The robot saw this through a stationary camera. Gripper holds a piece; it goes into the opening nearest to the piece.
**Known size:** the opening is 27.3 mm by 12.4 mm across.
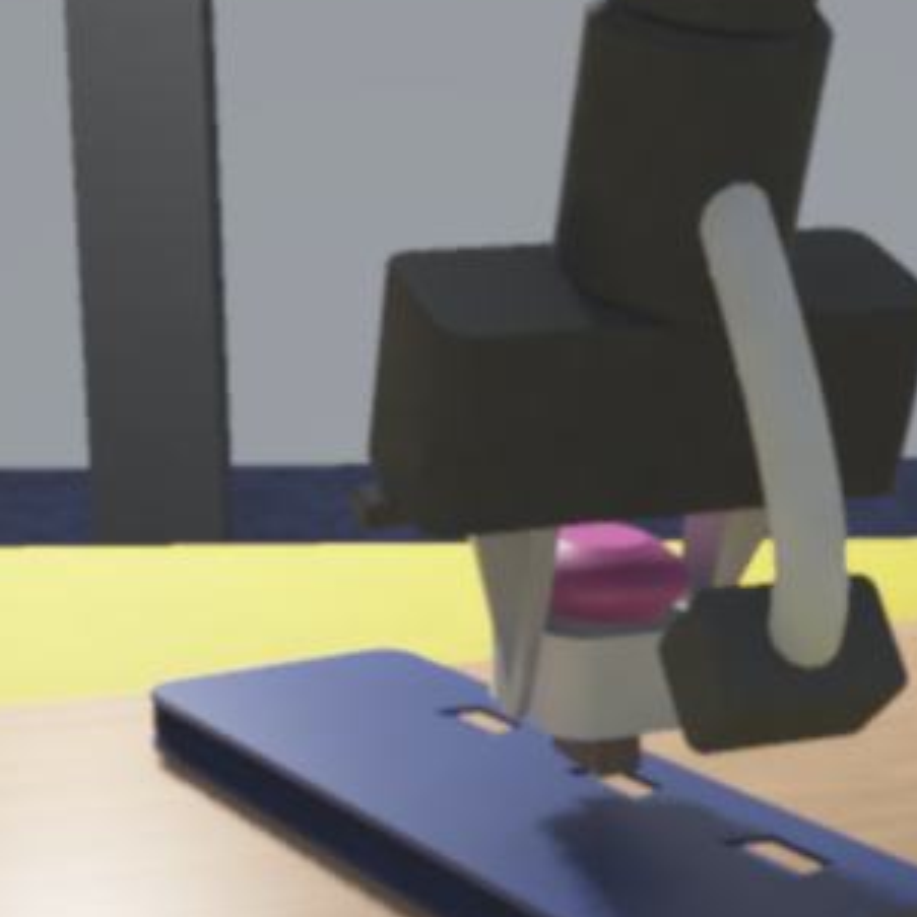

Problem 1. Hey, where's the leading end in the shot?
[598, 761]
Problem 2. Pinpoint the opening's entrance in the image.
[616, 779]
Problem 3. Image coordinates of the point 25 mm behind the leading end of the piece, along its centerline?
[598, 654]
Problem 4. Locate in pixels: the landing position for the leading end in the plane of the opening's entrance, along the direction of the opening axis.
[598, 794]
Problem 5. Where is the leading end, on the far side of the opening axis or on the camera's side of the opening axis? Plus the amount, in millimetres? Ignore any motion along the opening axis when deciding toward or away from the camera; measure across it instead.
Hard to tell from this view: probably between 15.0 mm to the camera's side and 5.0 mm to the camera's side. I'd look again from closer, or from another side.
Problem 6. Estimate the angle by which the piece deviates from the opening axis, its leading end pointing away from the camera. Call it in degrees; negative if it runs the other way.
0
